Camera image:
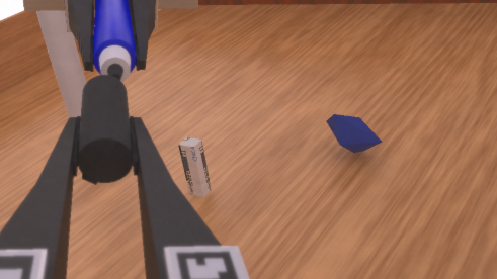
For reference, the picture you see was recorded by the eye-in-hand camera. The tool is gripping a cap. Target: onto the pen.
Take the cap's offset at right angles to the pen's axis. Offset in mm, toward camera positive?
-3 mm
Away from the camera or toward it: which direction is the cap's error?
Away from the camera.
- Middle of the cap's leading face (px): [104, 94]
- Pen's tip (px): [115, 78]
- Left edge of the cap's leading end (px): [82, 95]
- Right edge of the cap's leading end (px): [126, 94]
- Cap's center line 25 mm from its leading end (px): [104, 123]
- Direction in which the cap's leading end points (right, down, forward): [-0.05, -0.56, 0.83]
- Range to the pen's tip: 22.0 cm
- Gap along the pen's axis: 9 mm
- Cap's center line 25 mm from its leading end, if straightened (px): [104, 123]
